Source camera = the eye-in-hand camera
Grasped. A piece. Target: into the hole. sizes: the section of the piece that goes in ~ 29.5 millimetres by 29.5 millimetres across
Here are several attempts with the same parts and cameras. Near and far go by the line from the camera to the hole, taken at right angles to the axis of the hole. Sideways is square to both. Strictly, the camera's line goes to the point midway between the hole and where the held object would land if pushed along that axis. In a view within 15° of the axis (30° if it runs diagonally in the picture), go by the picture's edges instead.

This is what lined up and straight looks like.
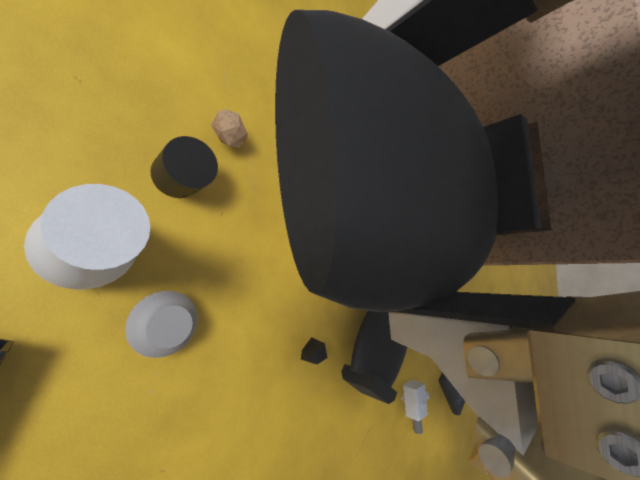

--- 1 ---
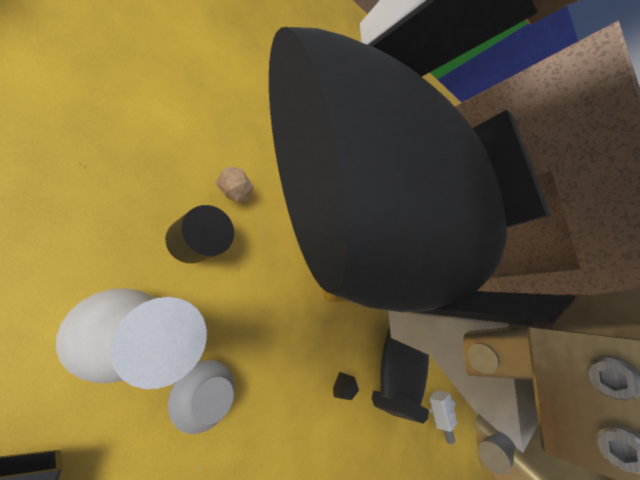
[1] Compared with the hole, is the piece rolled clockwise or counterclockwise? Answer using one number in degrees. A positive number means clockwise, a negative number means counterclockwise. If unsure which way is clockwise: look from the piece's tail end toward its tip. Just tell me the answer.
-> -4
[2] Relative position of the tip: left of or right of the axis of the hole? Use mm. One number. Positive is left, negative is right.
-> 5.8
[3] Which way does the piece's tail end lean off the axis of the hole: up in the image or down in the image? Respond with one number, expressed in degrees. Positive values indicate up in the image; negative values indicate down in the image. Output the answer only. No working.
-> 5
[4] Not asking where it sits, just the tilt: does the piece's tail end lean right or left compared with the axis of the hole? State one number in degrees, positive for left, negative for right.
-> 4
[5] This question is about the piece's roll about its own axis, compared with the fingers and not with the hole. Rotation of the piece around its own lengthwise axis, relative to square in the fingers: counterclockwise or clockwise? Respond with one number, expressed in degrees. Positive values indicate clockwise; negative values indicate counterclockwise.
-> -11

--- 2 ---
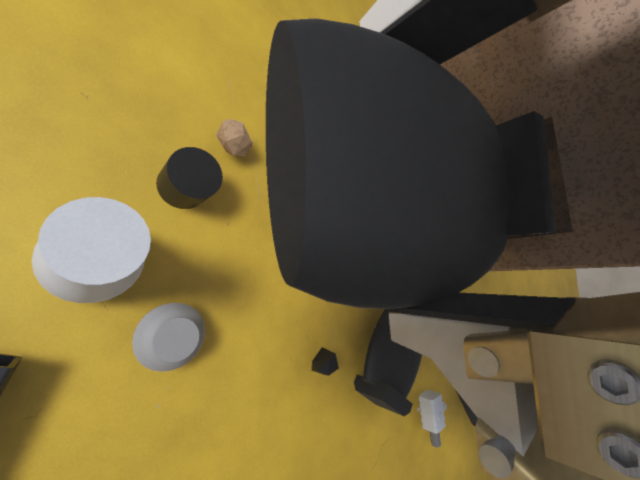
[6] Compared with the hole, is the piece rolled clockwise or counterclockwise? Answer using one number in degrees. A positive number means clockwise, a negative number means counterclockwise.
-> 2
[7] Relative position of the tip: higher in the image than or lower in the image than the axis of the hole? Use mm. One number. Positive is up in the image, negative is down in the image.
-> 0.0
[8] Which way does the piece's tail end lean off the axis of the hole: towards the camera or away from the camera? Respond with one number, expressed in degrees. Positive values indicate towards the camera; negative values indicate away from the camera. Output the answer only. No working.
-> -6
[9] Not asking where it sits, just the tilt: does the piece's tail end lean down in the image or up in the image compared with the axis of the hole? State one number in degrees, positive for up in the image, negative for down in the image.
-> 0
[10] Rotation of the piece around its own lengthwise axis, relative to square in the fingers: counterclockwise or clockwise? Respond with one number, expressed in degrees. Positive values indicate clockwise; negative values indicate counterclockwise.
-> 0

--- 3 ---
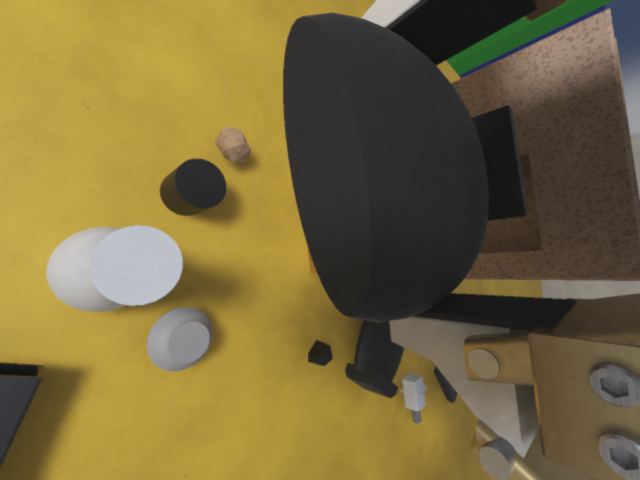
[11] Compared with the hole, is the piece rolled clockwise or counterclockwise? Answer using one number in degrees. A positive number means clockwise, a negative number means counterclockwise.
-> 0
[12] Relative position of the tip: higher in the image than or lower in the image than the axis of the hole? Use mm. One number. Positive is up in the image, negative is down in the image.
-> 11.1
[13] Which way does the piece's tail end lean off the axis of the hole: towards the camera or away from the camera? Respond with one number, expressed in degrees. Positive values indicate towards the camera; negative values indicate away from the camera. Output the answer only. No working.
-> 5
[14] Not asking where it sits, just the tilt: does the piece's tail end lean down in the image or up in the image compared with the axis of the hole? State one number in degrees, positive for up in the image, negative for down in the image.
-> -3
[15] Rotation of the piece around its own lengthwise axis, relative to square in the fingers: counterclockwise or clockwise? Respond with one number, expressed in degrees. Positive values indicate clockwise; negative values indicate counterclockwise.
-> 0

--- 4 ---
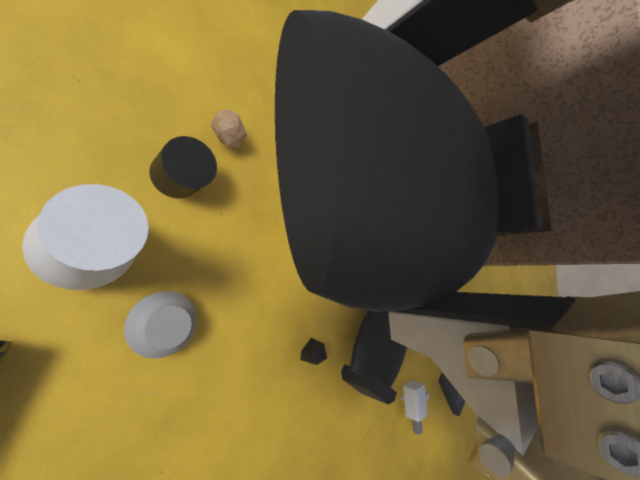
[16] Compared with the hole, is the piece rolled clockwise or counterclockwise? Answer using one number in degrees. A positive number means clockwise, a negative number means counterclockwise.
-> 0
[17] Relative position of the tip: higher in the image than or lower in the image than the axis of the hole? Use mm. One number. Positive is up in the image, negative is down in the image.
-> 0.0
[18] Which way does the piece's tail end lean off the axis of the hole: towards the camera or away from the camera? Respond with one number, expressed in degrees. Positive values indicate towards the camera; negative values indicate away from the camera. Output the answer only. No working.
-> 0
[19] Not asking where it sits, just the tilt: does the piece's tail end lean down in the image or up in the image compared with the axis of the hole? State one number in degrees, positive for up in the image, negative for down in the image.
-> 0
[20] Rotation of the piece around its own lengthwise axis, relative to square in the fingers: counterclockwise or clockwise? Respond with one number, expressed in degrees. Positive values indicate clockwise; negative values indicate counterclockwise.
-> 0

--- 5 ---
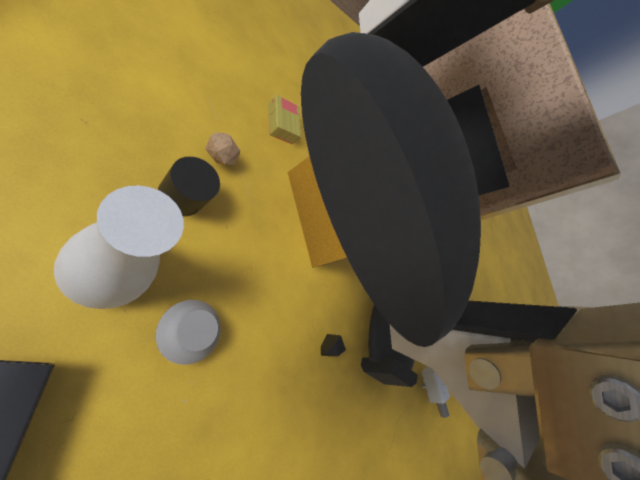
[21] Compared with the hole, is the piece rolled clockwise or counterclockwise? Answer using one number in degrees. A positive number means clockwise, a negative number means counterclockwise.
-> 5
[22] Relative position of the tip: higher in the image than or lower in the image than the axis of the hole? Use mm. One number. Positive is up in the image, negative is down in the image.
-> -2.6
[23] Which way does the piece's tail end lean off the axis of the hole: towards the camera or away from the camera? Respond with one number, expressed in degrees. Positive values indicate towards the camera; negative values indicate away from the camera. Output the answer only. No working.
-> 19
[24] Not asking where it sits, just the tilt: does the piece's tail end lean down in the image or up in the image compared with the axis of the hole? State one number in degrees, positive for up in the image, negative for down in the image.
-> -8
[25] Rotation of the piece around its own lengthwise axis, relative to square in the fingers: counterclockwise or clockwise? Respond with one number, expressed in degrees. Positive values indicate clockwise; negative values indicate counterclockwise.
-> -8

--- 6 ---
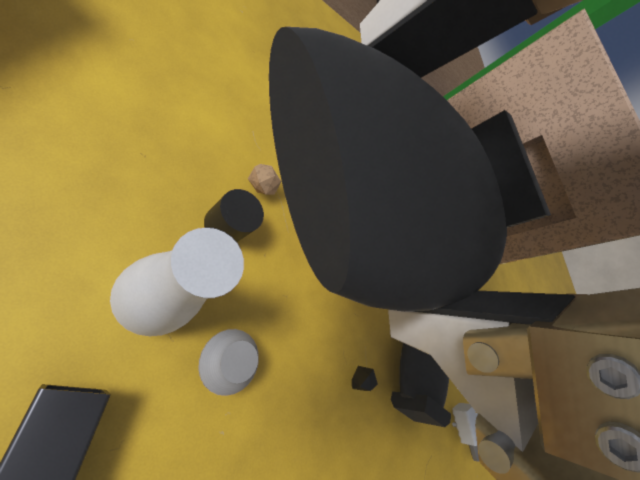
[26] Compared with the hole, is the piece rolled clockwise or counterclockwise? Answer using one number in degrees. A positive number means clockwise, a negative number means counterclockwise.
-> 0
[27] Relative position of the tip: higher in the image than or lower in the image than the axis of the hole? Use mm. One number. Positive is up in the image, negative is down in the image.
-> 0.0
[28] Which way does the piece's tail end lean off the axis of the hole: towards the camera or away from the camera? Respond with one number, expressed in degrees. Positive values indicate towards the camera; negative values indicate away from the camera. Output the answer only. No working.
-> 0
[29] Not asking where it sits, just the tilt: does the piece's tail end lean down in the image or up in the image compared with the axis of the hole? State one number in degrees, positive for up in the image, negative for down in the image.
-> 0
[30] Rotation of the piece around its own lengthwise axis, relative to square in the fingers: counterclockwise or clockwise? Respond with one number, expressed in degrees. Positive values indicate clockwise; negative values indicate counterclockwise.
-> -11

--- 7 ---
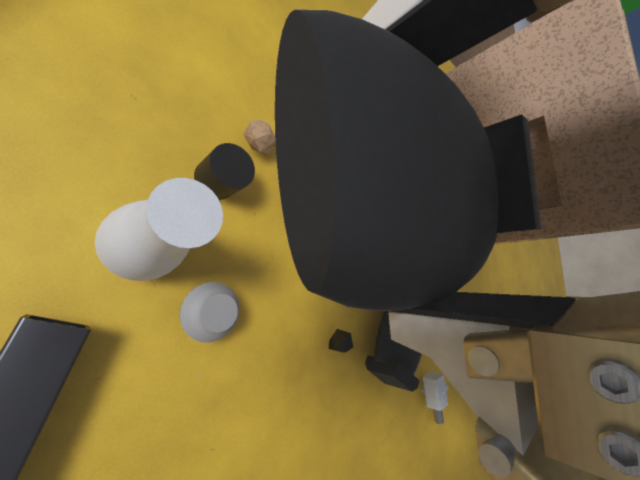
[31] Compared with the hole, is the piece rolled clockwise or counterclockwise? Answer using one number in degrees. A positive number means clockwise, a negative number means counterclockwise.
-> 3
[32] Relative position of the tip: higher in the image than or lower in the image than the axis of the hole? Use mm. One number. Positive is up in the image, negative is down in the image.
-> -5.6
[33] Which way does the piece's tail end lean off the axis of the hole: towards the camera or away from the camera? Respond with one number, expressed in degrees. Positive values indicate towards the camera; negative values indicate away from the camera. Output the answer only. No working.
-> 0
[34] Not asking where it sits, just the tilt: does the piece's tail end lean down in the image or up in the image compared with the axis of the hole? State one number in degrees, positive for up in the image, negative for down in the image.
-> 0
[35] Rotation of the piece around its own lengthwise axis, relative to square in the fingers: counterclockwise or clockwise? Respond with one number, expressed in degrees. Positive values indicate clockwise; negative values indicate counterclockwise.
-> 0
